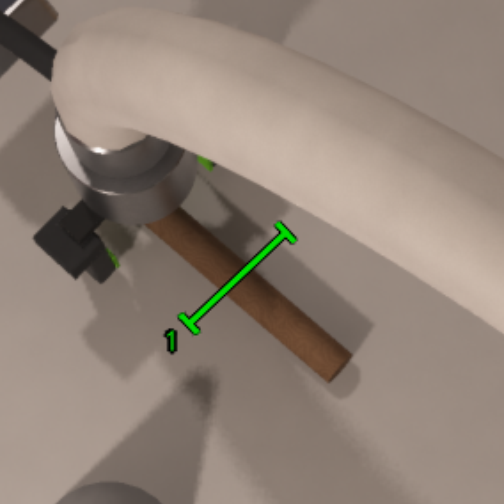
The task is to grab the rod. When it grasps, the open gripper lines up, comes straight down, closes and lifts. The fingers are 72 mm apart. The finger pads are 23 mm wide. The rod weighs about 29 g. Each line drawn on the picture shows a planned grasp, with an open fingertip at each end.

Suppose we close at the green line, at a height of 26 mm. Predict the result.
The fingers miss it, and close on air.
